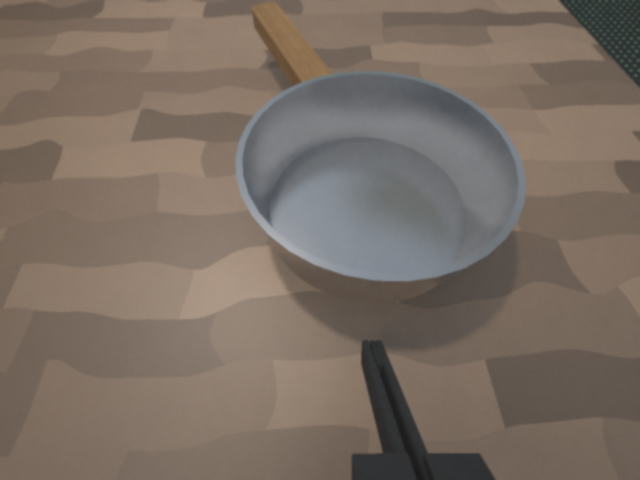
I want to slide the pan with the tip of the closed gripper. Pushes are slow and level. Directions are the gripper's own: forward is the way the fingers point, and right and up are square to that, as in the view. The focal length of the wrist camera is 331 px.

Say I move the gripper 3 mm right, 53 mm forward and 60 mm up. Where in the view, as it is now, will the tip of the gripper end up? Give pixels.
(364, 208)

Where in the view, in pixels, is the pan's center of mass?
(363, 181)

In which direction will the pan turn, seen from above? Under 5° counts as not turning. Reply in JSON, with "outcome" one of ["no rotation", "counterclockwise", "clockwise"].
{"outcome": "no rotation"}

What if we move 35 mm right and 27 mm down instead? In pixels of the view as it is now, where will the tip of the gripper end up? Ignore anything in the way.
(447, 407)
